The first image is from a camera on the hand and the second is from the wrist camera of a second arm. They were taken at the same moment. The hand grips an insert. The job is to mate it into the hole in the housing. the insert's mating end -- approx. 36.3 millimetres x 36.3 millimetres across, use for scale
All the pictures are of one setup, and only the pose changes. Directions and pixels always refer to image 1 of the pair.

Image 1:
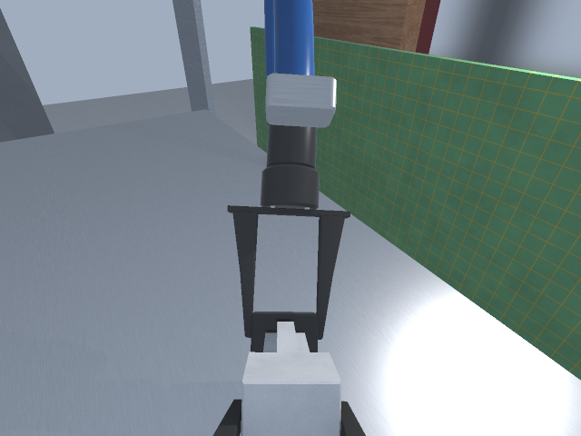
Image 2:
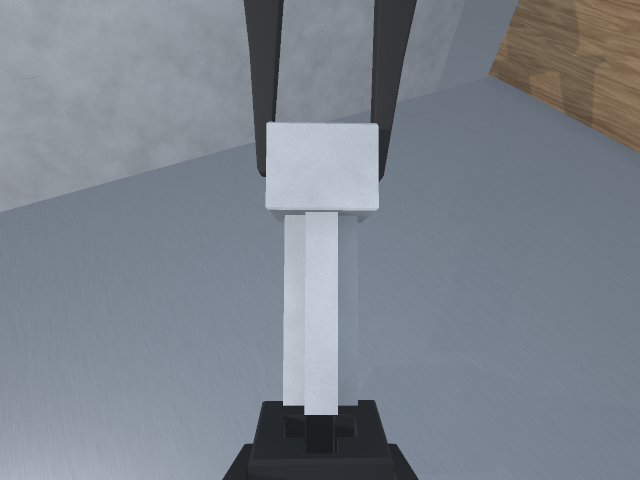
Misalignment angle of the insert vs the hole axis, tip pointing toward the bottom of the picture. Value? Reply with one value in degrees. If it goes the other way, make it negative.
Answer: -12

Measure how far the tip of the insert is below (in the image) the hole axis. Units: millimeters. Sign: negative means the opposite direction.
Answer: -0.2

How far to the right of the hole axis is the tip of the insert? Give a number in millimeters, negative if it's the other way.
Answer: +0.1

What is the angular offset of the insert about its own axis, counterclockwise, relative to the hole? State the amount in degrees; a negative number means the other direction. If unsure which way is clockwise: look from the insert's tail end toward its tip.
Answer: 0

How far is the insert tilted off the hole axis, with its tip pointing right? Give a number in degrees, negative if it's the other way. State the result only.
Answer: 0

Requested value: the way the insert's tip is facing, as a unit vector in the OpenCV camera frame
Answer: [-0.04, 0.03, 1.00]

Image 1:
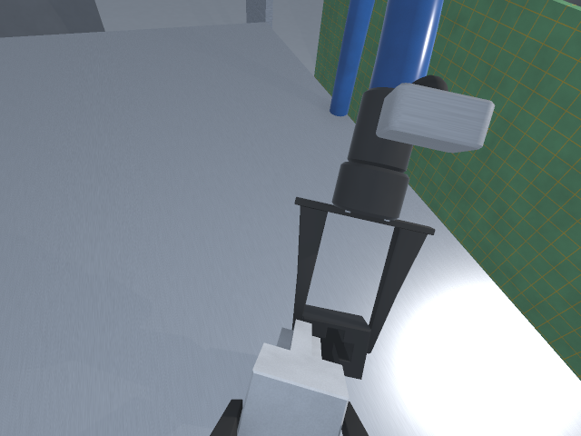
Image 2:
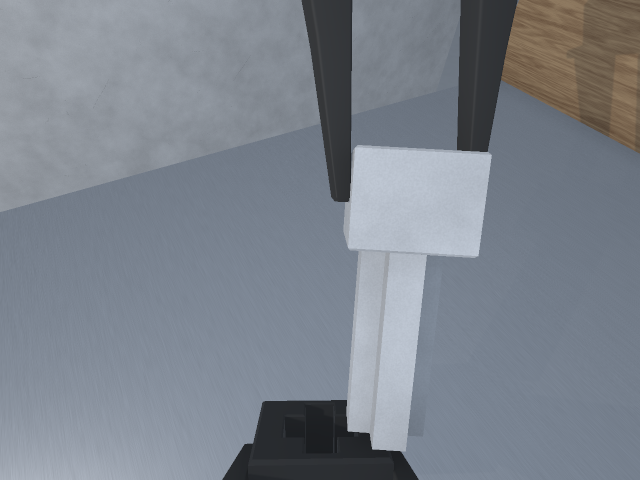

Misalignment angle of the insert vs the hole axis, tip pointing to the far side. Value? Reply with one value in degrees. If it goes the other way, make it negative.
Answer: +2

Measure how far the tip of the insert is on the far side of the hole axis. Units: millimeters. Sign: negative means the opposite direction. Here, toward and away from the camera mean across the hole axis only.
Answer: -12.5

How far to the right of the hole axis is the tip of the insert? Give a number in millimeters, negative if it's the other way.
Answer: -29.1

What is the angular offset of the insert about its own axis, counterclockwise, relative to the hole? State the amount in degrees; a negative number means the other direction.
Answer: -3

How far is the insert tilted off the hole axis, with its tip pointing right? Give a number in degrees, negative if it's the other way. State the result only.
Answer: +3

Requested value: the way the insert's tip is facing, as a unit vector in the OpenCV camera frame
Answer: [0.07, 0.03, 1.00]
